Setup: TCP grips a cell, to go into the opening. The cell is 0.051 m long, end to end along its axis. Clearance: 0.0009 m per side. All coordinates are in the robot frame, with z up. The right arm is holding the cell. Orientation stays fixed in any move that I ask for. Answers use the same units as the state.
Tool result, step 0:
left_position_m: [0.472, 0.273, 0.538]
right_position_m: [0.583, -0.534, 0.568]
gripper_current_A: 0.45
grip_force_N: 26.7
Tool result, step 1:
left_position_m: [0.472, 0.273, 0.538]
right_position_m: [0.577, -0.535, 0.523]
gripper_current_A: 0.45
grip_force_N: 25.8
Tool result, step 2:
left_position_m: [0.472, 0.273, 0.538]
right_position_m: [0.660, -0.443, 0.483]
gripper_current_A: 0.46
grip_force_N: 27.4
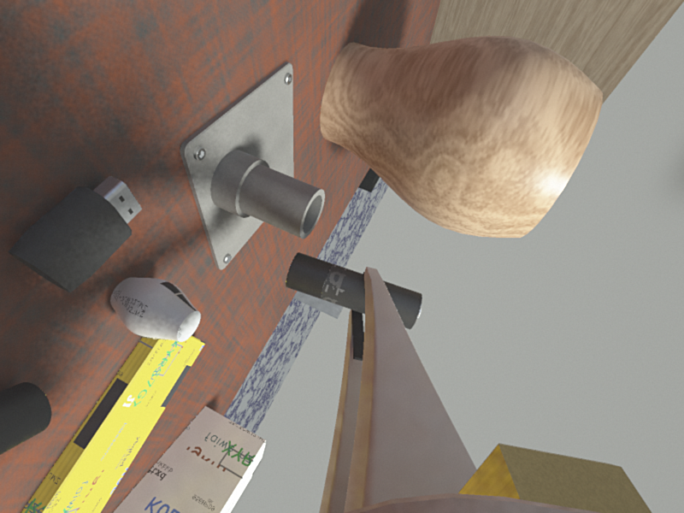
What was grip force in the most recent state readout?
27.4 N
